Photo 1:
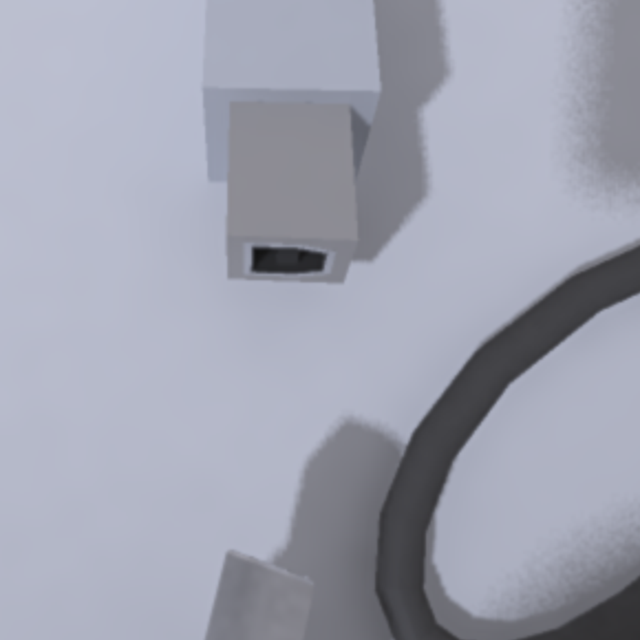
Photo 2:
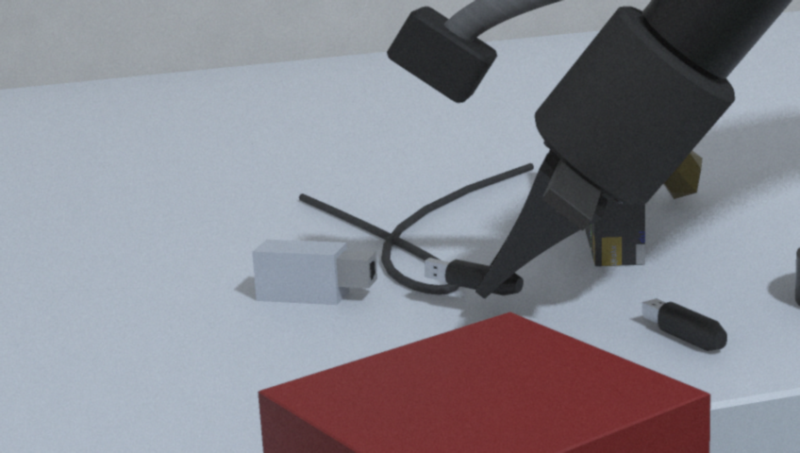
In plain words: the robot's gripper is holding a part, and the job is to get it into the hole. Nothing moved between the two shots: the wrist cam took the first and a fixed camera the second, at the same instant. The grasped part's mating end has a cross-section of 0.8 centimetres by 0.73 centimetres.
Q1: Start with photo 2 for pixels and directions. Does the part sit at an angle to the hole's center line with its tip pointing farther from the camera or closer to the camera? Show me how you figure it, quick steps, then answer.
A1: If it were straight, the part would be seen about 75° from end-on
It's seen about 63° from end-on
Its tail end leans 75 - 63 = 12° closer to the camera, so its tip points farther from the camera
=> Farther
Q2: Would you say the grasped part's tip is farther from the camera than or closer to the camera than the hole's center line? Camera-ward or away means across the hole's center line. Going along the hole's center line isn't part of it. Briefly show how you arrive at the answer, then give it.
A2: Photo 2: tip at (428, 266), hole at (372, 269)
Photo 1: tip at (269, 564), hole at (288, 260)
Let g be the gap along the axis, d the offset away from photo 2's camera, and s the offset downward in photo 2
s ≈ -2.6 mm
In photo 2 it looks 25.1 mm out along the axis: 0.96 g + 0.3 d = 25.1
In photo 1 it looks -1.9 mm across the axis (right is positive): 0.92 d - 0.39 s = -1.9
Solving: g = 27.1 mm, d = -3.2 mm
=> Closer
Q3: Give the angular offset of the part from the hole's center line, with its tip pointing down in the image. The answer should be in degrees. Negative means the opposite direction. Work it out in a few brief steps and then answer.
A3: Tip at (428, 266)
30 mm back along its center line: (487, 278)
If it were straight, that would be at (492, 269)
The difference has a component of 9.6 px down in the image
At about 2.25 px/mm, that's 9.6 / 2.25 = 4.3 mm
Its tail end leans asin(4.3 / 30) = 8° that way, so its tip points up in the image
=> -8
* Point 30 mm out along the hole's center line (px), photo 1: (293, 604)
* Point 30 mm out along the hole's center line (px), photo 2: (435, 272)
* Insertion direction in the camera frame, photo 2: [-0.96, -0.03, 0.28]
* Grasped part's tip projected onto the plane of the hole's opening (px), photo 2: (370, 264)
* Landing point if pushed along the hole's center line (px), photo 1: (268, 248)
